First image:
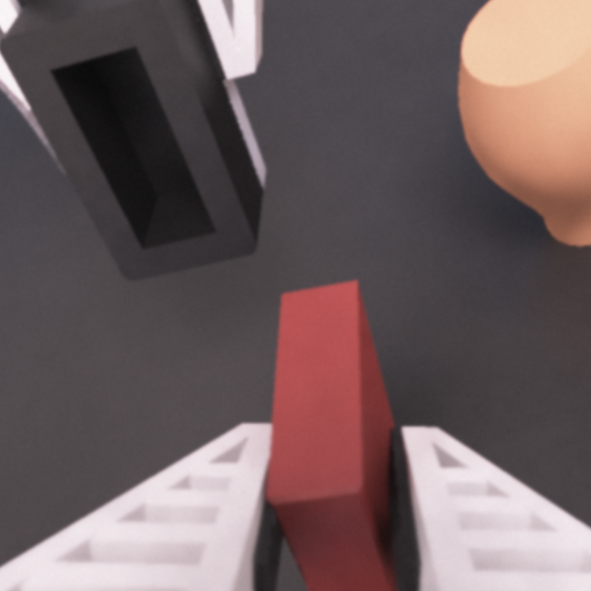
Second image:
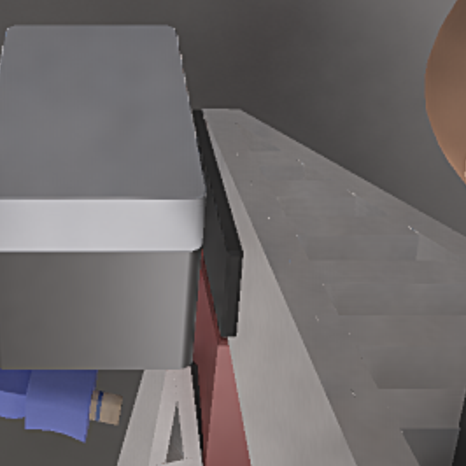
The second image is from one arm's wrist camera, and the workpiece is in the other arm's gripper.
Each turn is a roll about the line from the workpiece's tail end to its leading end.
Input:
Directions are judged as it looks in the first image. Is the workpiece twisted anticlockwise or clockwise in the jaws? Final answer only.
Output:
Anticlockwise

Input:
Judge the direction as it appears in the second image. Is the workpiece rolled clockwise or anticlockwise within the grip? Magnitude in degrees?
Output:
13° clockwise

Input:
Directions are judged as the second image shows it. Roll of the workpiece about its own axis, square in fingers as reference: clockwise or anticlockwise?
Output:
Clockwise
